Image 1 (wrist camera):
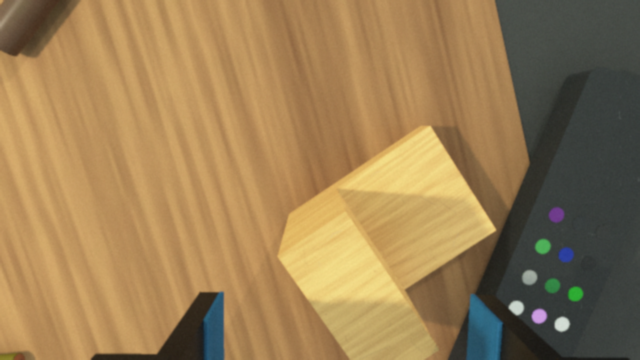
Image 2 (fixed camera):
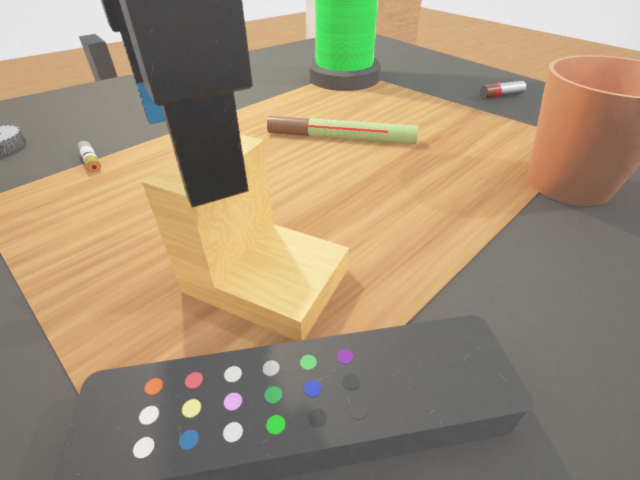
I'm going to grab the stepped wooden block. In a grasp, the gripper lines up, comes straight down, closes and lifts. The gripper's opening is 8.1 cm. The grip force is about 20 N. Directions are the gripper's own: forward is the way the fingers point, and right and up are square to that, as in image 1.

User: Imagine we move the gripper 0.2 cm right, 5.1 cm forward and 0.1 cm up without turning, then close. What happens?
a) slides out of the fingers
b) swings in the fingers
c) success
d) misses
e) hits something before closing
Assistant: c

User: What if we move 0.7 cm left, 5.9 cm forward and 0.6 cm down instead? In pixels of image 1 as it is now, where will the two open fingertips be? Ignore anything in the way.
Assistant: [235, 280] and [407, 282]

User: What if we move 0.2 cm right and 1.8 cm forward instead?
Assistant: [239, 304] and [456, 306]

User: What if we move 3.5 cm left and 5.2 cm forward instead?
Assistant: [169, 272] and [350, 274]

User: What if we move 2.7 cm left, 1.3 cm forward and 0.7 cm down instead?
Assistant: [155, 327] and [379, 329]
